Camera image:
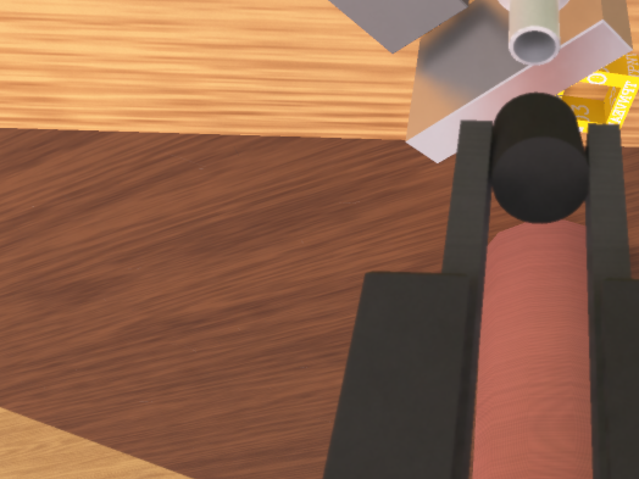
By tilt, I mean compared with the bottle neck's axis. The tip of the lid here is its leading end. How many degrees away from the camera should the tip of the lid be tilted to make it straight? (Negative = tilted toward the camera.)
-23°
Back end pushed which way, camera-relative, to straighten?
Away from the camera.
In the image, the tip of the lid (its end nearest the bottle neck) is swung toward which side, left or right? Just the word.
left
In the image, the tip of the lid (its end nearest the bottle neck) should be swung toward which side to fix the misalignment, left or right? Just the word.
right
